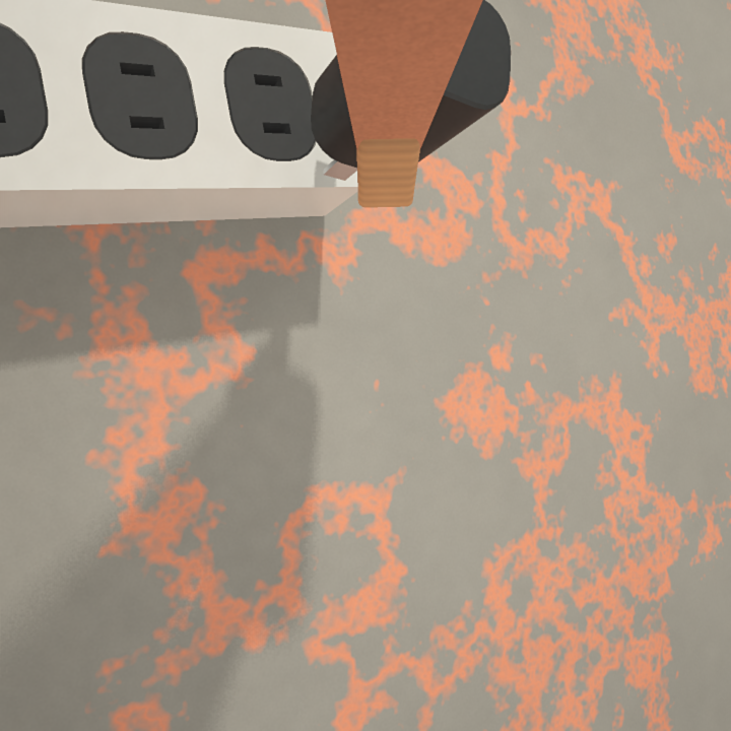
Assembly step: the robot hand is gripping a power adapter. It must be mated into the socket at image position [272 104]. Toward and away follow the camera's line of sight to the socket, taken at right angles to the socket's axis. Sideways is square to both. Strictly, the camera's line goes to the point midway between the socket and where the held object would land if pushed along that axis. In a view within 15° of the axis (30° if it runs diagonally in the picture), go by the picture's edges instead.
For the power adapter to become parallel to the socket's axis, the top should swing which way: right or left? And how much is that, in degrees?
right, 0.5°
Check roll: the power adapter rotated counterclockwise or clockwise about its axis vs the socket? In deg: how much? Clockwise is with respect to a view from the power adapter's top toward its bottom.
clockwise, 15.6°
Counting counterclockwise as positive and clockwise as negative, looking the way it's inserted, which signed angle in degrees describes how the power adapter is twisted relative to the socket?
-15.6°
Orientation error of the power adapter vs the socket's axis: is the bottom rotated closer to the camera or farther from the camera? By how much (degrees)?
farther, 0.6°
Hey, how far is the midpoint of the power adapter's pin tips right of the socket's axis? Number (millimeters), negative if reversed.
19.7
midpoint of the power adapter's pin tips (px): (335, 152)
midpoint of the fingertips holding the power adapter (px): (382, 113)
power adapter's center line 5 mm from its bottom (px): (343, 145)
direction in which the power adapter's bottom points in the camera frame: [-0.47, 0.09, 0.88]
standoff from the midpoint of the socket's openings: 5.5 mm
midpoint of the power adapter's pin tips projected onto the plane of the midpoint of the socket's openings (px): (326, 161)
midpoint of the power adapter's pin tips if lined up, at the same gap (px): (280, 94)
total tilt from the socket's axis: 0.8°
